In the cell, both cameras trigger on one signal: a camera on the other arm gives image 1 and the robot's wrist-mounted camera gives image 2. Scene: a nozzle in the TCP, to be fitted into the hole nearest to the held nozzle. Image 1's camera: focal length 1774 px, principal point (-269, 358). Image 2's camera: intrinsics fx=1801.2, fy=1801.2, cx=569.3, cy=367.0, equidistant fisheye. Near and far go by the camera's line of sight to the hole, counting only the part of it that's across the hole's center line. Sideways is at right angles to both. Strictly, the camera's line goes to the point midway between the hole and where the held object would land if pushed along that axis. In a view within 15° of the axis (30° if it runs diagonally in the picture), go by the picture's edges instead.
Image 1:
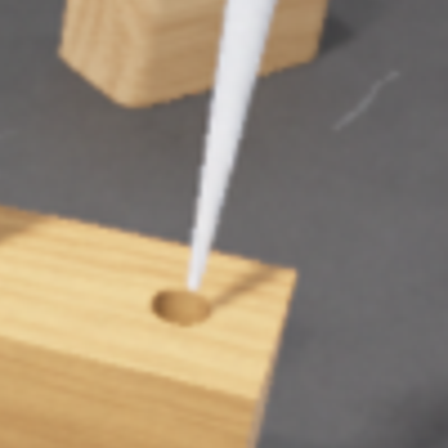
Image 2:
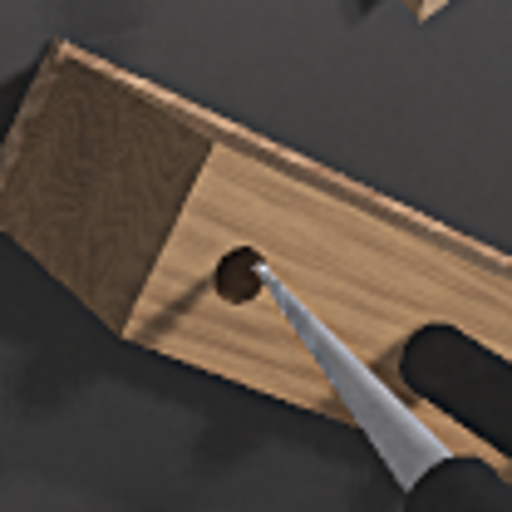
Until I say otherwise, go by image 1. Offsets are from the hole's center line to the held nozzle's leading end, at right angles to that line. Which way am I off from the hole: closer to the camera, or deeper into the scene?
Closer to the camera.

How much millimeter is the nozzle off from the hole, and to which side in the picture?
1 mm to the right

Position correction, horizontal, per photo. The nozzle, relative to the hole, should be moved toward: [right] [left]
Left

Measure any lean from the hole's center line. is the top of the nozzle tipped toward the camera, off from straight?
no

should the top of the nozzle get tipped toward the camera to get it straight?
yes
